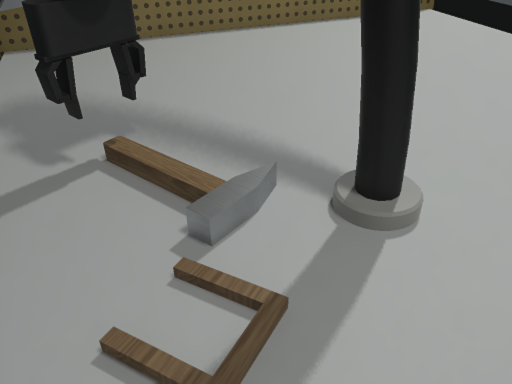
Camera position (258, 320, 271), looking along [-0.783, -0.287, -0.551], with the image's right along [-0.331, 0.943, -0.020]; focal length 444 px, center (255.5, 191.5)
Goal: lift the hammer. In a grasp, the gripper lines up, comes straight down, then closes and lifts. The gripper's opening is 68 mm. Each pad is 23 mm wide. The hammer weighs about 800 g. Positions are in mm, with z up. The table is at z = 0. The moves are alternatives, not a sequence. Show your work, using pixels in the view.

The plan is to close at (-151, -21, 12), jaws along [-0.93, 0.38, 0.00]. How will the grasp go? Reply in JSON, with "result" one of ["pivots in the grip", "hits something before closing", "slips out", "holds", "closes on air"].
Open fingertips: (88, 157) and (135, 138)
Their height above the table: 12 mm
Way in: clear.
The fingers overlap it by 12 mm from their tips.
Width at the pads: 27 mm
Once gripped, the pads press on it head-on.
Weight: about 800 g
Center of mass: (225, 199), 193 mm horizontally from the middle of where it's gripped
That's more twist than the pads can resist.
Answer: {"result": "pivots in the grip"}

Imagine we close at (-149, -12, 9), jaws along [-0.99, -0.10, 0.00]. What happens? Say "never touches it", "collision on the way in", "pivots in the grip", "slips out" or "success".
Open fingertips: (104, 164) and (130, 139)
Their height above the table: 9 mm
Way in: clear.
The fingers overlap it by 15 mm from their tips.
Width at the pads: 35 mm
Once gripped, the pads press on it about 15° from head-on.
Weight: about 800 g
Center of mass: (225, 199), 187 mm horizontally from the middle of where it's gripped
That's more twist than the pads can resist.
Answer: pivots in the grip
